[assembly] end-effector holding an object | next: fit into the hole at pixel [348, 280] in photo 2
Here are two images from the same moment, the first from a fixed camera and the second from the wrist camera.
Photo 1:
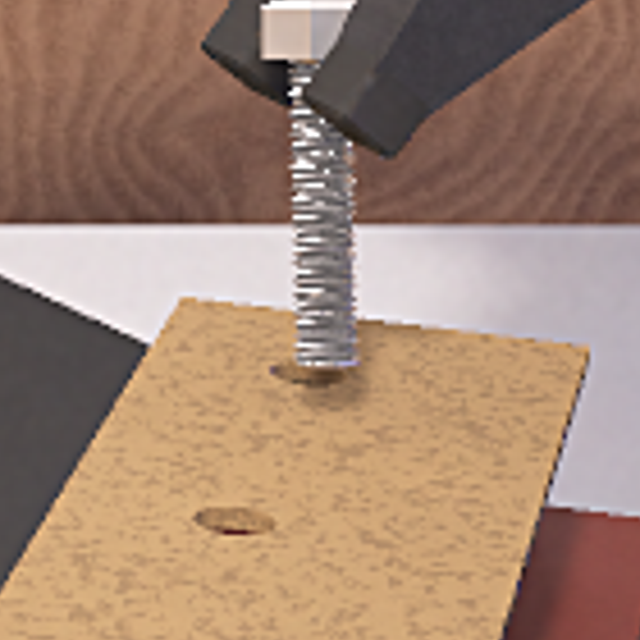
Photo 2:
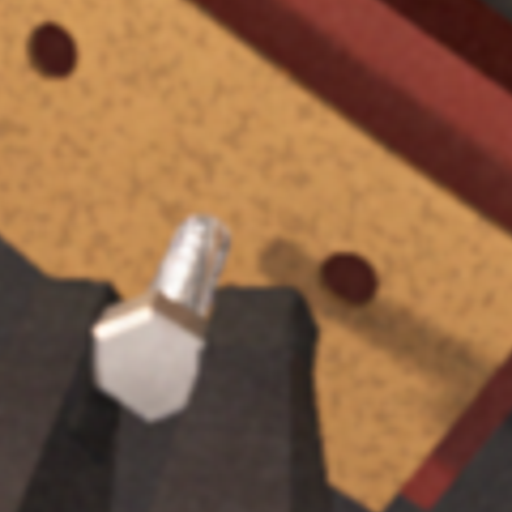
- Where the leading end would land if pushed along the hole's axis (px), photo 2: (223, 221)
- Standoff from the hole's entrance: 6.2 mm
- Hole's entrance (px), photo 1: (308, 373)
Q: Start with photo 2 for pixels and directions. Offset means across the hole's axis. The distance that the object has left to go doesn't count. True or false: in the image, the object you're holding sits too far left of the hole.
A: True
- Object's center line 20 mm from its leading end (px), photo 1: (322, 145)
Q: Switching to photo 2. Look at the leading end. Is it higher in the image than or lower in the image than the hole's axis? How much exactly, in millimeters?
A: 6.0 mm higher
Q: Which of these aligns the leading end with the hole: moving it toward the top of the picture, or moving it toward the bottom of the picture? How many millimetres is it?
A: 6.0 mm down
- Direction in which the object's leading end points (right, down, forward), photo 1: [0.03, 1.00, 0.07]
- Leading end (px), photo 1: (326, 364)
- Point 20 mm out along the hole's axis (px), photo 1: (324, 171)
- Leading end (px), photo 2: (204, 238)
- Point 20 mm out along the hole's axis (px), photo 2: (299, 352)
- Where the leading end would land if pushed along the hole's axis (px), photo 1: (321, 427)
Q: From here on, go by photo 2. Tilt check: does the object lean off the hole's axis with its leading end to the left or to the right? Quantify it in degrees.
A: 12° left
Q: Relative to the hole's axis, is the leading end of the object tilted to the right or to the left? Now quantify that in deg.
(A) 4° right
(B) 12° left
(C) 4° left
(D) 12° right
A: B
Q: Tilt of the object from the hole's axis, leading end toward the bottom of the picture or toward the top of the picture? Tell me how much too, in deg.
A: 0°
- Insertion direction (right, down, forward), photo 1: [-0.02, 0.96, 0.26]
